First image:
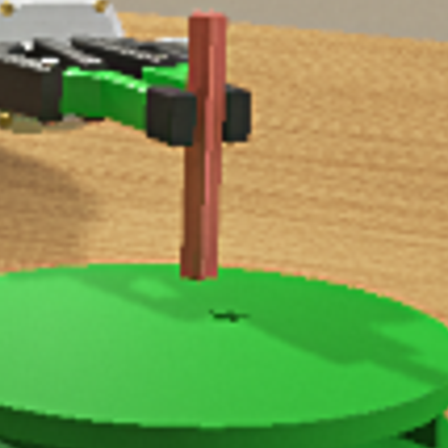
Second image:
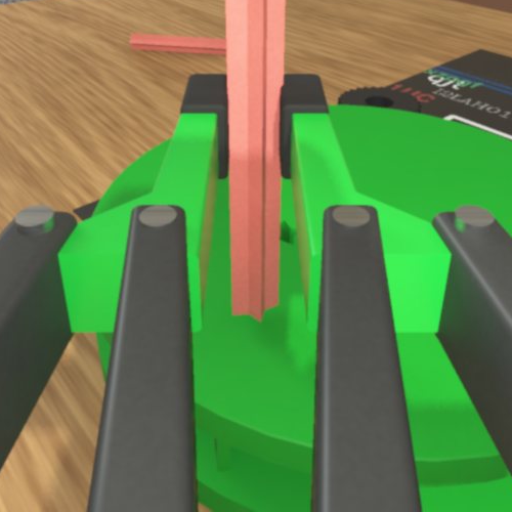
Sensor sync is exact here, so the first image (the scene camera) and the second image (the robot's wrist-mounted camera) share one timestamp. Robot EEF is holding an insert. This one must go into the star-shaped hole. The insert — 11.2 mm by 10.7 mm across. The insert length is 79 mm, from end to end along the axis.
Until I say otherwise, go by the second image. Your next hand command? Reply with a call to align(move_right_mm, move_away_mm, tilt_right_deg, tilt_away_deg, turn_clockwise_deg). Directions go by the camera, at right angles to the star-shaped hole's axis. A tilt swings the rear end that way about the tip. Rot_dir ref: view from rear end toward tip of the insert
align(7.2, 32.8, 0, 0, -9)
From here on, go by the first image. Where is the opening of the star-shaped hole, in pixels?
(227,316)
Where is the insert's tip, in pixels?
(197,277)
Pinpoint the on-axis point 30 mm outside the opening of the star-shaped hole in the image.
(232,213)
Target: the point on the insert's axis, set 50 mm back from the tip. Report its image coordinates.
(203,111)
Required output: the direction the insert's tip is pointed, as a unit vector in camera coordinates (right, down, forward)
[-0.04, 0.97, 0.25]
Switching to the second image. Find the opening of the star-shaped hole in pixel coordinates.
(282,232)
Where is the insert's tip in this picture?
(253,306)
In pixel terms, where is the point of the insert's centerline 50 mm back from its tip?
(252,113)
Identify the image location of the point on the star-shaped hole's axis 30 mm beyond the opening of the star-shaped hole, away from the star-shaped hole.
(284,139)
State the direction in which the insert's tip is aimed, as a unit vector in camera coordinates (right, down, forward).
[0.00, 0.90, 0.43]
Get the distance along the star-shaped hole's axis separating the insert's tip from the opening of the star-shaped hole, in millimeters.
2.7 mm
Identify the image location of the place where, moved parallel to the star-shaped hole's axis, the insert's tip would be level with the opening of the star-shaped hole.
(253,315)
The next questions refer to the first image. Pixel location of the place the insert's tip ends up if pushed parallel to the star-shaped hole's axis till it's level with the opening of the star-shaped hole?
(196,286)
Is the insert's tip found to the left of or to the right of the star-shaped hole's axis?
Left
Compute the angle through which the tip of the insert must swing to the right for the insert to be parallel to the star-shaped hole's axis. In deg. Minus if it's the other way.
0
